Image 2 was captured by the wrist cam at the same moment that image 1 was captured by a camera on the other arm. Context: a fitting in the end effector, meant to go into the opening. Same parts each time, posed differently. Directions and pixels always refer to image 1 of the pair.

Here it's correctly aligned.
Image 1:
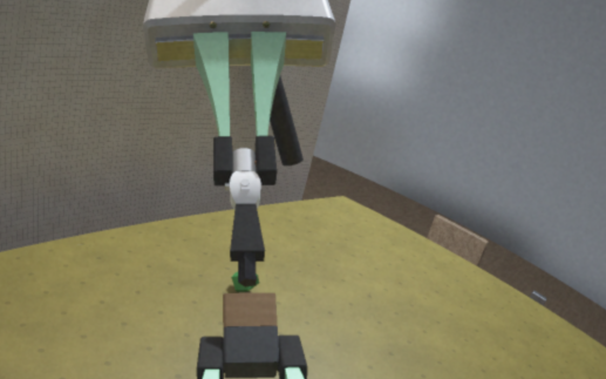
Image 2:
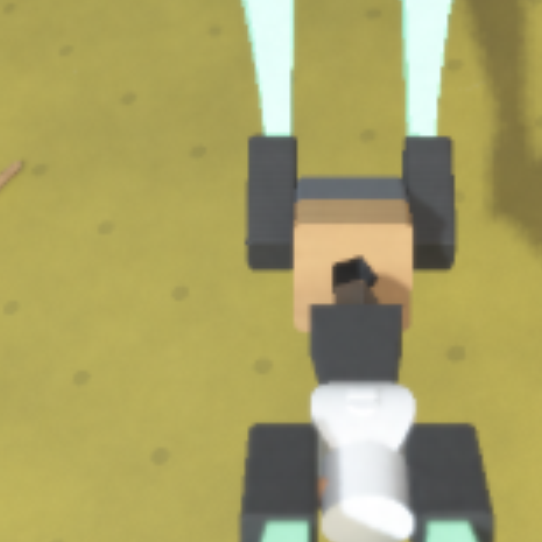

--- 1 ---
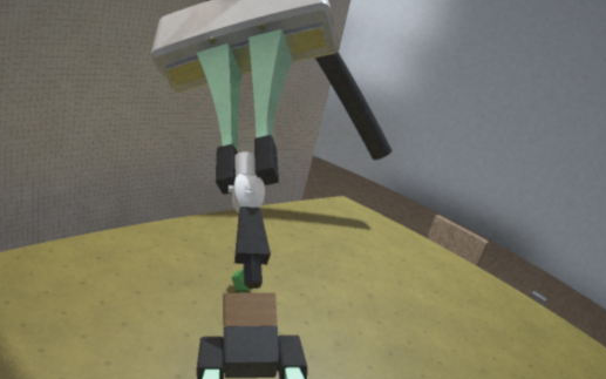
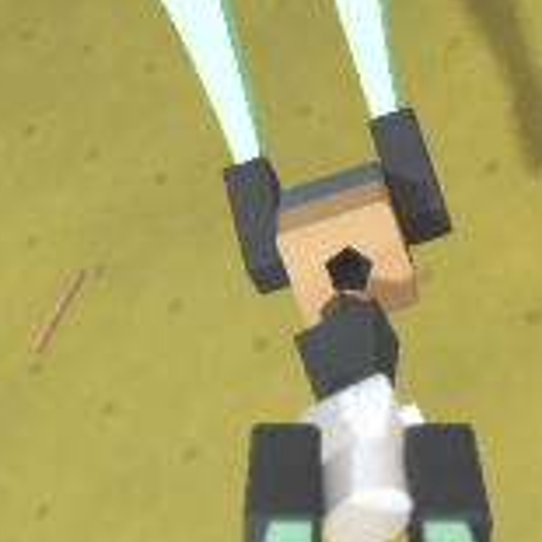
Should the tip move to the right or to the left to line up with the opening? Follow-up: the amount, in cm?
0.24 cm left

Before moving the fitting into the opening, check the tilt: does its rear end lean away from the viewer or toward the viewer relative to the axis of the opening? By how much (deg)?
0 degrees

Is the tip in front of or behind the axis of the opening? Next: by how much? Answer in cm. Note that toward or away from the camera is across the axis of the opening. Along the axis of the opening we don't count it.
0.35 cm behind

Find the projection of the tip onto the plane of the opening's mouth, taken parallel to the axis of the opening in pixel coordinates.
(254, 307)

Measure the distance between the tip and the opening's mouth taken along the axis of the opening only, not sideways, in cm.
1.08

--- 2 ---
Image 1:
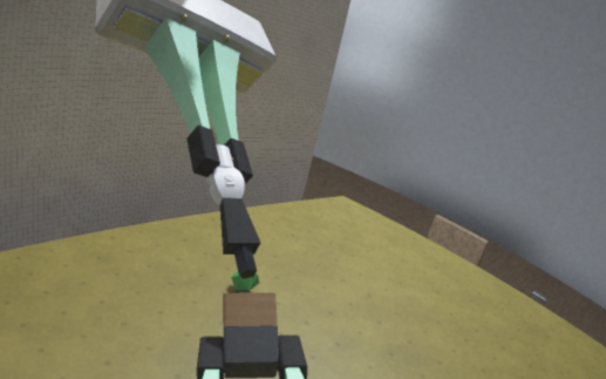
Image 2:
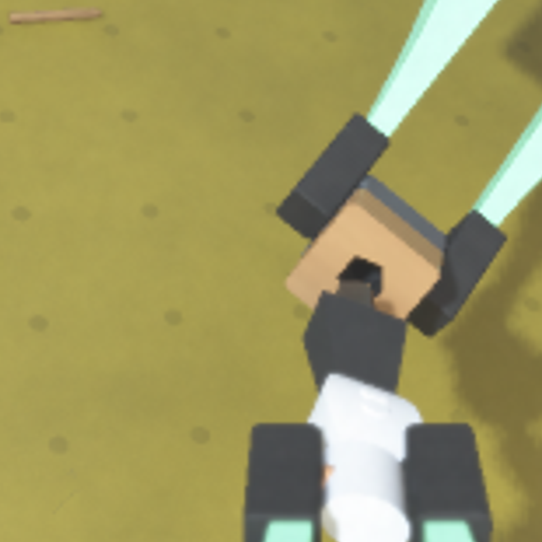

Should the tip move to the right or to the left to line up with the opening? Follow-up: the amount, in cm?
0.00 cm

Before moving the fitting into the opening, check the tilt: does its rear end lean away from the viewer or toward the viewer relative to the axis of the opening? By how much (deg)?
0 degrees

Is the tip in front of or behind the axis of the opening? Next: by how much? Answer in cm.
0.01 cm in front

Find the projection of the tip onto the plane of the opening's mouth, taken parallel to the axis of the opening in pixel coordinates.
(248, 304)

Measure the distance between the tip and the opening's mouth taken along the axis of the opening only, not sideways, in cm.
1.45

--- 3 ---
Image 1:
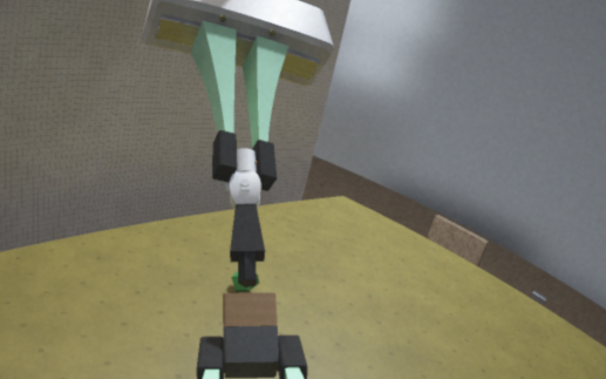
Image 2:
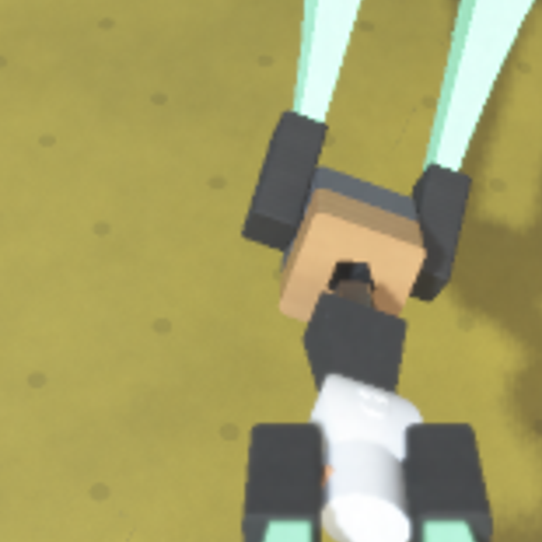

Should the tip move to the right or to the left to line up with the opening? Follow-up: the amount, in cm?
0.00 cm

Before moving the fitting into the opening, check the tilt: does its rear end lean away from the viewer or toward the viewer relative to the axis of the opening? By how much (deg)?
0 degrees

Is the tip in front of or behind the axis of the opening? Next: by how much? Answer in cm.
0.03 cm in front

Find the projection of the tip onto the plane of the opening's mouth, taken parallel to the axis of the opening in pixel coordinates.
(248, 303)

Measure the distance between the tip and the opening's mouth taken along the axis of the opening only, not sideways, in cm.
0.99

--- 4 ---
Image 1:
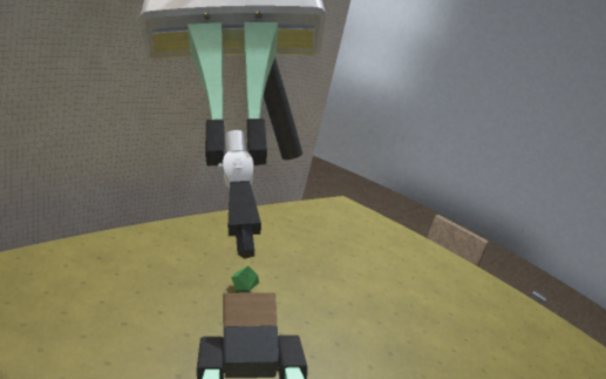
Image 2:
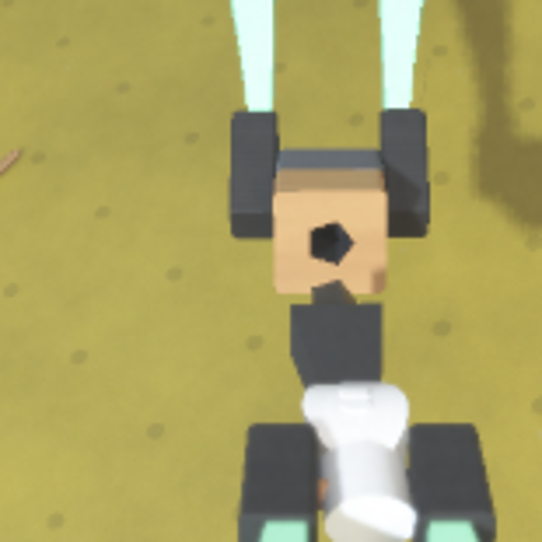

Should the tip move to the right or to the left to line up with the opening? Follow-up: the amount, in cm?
0.01 cm right

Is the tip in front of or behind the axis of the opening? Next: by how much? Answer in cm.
0.14 cm behind

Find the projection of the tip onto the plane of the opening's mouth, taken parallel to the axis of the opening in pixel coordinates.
(248, 305)

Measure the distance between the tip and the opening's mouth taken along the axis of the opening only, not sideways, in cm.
2.57
